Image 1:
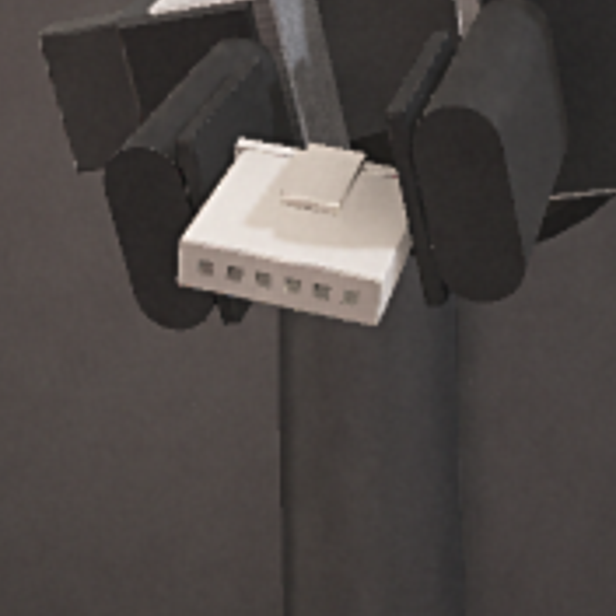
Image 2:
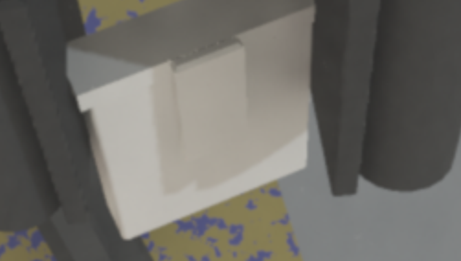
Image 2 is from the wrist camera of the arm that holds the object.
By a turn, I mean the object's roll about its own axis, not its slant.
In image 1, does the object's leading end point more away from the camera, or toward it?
Toward
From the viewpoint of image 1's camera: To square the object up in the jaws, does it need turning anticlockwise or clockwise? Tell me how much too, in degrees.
19.0° anticlockwise
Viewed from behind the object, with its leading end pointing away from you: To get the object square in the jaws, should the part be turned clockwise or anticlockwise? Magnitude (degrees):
19.0° clockwise
